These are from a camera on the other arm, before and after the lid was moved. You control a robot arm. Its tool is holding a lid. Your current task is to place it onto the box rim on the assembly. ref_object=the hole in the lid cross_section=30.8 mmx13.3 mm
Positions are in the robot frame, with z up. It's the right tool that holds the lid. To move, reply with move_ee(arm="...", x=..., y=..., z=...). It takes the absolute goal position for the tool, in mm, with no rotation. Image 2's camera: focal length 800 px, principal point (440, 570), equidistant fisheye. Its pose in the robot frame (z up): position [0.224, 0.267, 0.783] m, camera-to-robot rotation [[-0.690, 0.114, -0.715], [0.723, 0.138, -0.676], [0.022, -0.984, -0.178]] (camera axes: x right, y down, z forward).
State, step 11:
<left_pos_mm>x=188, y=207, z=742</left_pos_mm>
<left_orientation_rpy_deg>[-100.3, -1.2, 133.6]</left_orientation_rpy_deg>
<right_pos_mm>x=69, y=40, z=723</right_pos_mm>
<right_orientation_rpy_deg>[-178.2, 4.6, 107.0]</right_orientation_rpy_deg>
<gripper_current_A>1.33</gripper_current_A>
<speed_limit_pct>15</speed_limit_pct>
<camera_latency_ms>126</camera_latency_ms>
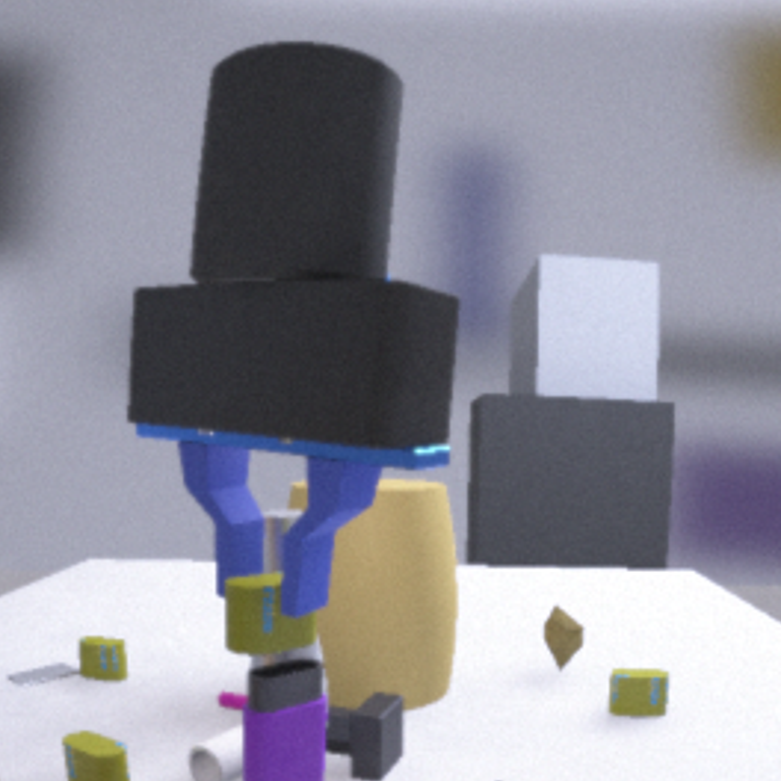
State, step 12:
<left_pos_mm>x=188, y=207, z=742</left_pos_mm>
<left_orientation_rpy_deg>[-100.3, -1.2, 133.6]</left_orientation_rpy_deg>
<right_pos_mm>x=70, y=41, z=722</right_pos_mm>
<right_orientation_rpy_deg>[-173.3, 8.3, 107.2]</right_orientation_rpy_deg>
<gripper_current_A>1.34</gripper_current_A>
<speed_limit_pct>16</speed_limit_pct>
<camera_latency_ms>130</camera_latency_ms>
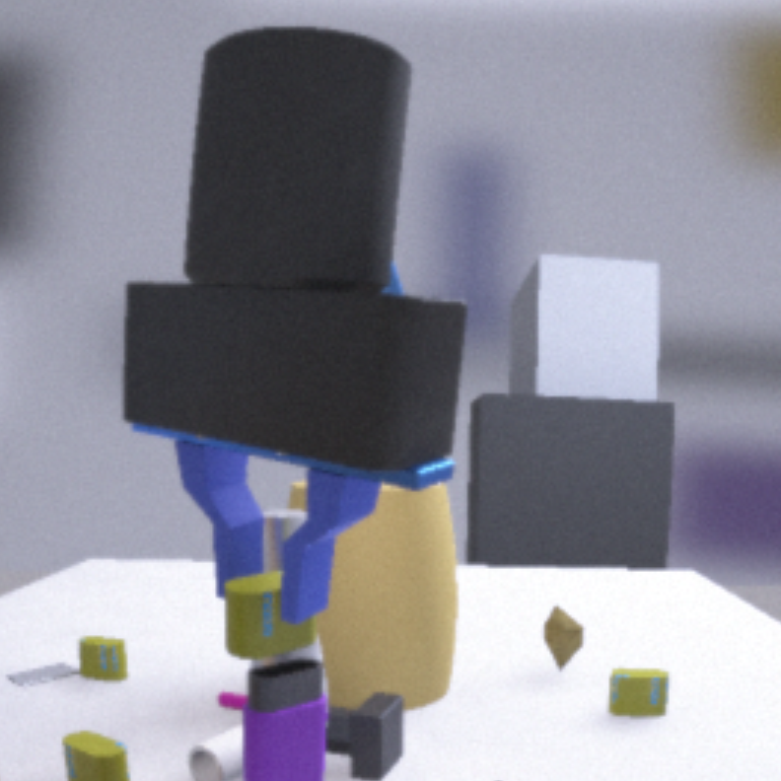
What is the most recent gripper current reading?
1.34 A
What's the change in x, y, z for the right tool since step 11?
x=1, y=1, z=-1
